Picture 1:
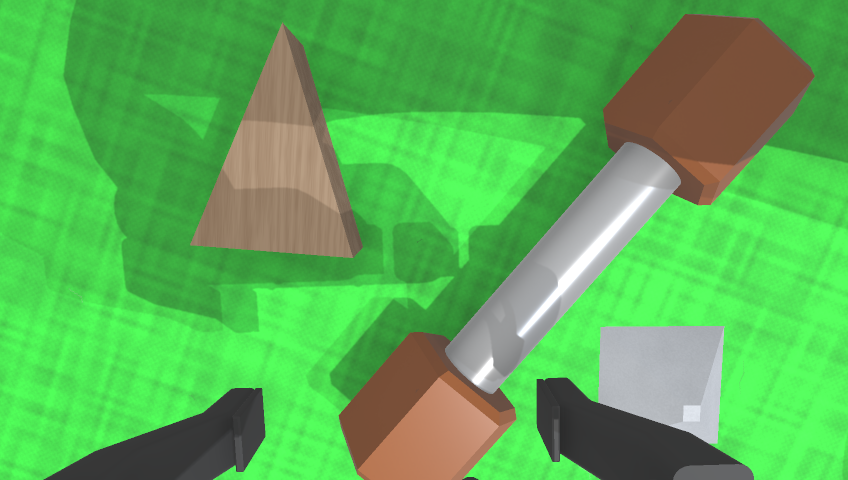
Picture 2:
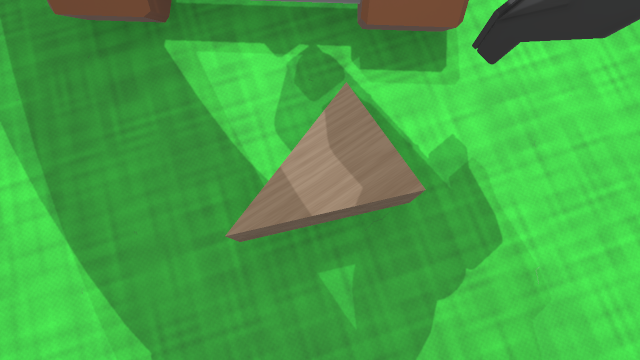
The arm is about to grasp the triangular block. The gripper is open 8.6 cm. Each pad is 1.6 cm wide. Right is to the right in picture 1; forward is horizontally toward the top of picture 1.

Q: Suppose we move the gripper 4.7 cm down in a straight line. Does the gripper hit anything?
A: Yes
